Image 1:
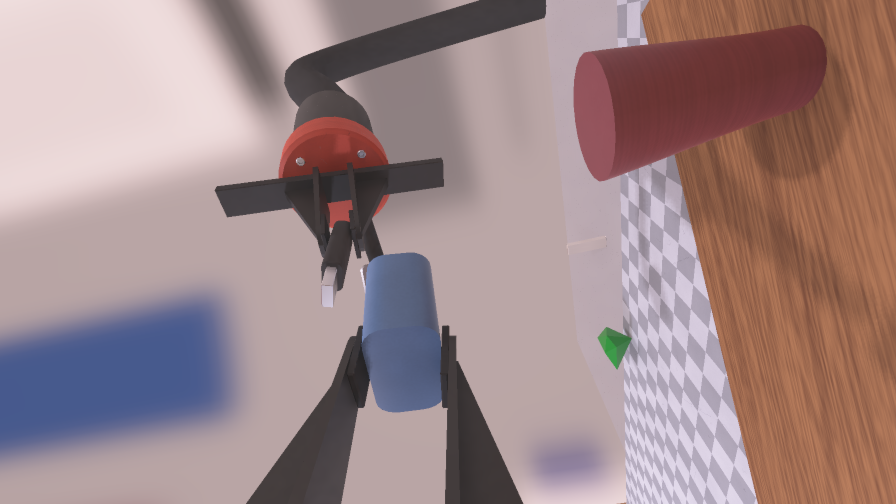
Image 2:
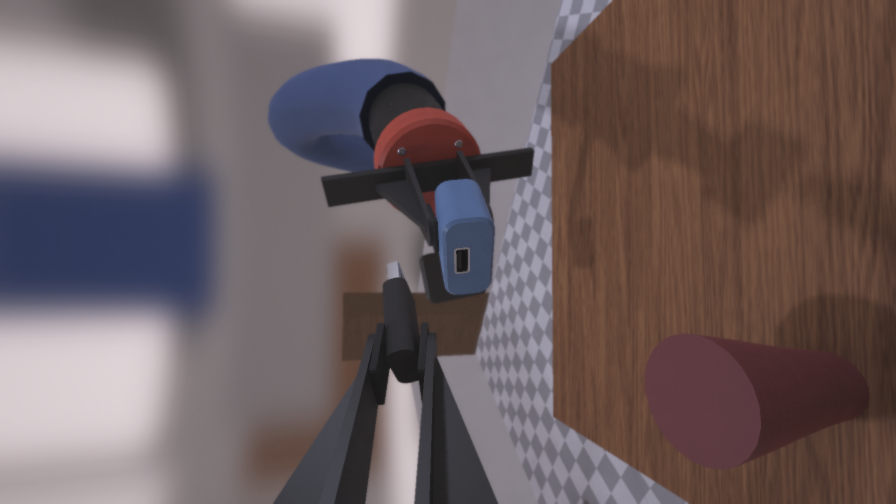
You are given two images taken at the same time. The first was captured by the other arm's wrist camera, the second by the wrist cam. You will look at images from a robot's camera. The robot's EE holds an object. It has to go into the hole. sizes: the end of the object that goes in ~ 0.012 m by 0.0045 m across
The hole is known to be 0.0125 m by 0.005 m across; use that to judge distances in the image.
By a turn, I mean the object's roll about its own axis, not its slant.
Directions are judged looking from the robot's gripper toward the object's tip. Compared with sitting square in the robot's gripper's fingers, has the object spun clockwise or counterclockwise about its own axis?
counterclockwise
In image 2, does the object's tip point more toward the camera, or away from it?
away
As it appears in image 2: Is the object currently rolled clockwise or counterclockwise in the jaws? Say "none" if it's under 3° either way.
counterclockwise
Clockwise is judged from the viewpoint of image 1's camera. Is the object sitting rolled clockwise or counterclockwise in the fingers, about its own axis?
clockwise
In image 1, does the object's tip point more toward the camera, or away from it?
toward
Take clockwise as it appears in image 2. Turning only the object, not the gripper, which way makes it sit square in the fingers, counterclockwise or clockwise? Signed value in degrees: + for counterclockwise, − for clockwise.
-12
